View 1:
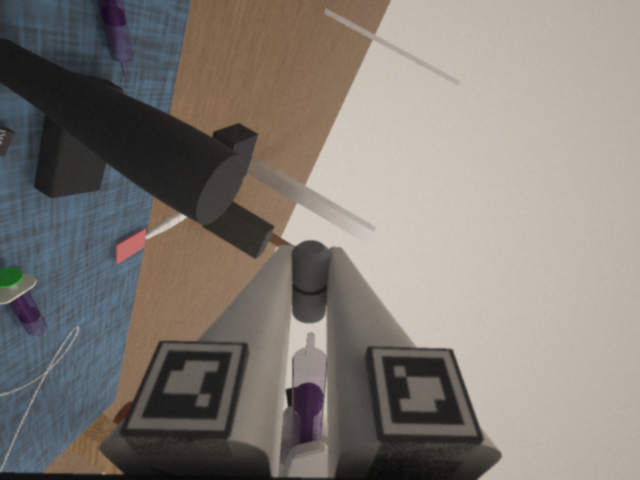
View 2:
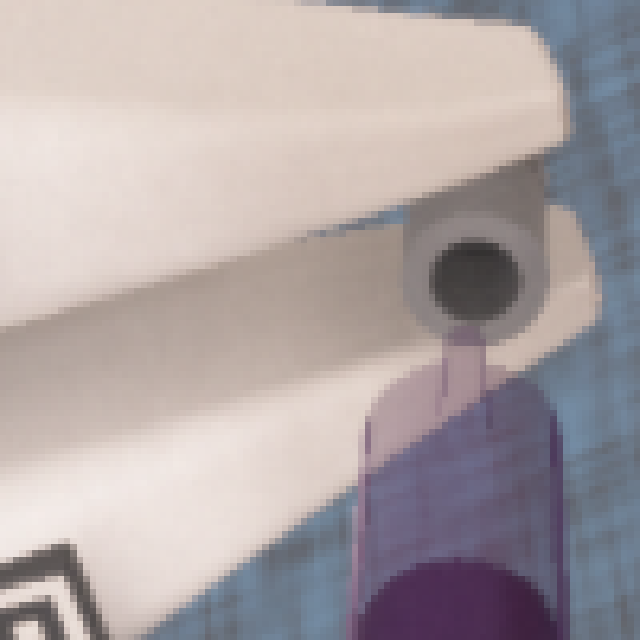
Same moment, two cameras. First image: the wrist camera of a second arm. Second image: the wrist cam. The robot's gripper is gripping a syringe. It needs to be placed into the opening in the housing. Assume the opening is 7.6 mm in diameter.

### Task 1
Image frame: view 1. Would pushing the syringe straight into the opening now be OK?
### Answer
Yes. It's lined up and straight, so push it straight in.

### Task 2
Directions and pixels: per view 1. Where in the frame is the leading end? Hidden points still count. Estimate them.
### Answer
(311, 335)

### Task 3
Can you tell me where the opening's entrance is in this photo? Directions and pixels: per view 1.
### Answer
(308, 311)

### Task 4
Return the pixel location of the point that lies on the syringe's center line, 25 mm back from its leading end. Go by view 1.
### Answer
(309, 377)

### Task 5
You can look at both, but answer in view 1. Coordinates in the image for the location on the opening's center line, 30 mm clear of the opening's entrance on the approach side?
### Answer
(306, 366)

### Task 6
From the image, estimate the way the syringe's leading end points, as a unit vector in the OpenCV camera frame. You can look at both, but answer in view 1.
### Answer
[0.05, -0.86, -0.51]

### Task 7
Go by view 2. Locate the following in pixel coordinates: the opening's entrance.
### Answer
(475, 281)

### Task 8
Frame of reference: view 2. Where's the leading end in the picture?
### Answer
(464, 342)

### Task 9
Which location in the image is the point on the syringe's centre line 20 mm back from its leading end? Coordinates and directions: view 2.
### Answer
(461, 490)

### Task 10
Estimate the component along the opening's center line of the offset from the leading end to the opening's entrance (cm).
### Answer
1.1

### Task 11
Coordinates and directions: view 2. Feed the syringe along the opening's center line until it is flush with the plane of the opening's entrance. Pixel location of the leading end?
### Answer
(466, 270)

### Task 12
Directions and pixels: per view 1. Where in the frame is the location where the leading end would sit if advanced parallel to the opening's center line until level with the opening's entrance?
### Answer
(312, 312)

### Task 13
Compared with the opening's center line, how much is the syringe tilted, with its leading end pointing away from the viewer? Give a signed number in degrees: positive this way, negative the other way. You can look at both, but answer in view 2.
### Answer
0
